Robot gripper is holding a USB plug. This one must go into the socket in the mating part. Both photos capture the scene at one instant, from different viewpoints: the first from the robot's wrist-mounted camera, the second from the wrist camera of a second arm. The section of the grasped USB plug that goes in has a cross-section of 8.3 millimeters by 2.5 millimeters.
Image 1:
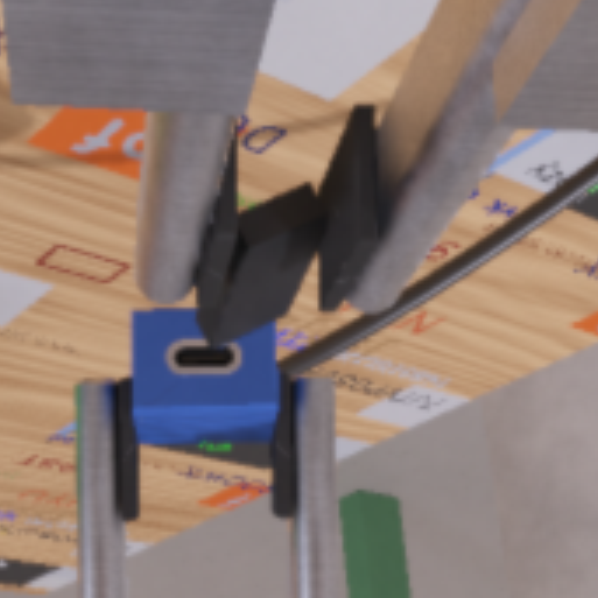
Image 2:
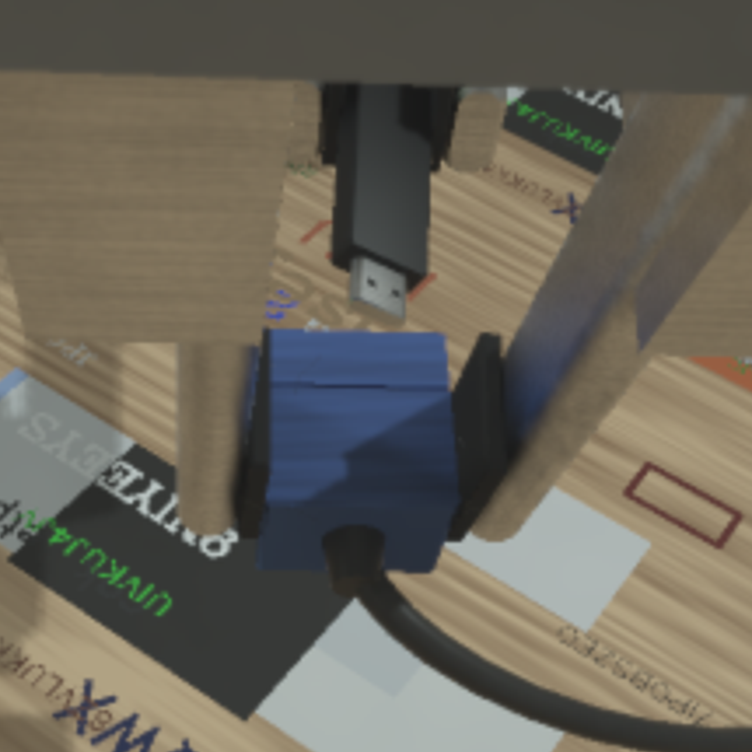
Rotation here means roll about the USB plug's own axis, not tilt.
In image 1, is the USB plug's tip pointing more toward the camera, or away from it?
Away
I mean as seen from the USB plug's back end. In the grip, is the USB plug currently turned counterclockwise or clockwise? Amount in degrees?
Counterclockwise, 27.8°
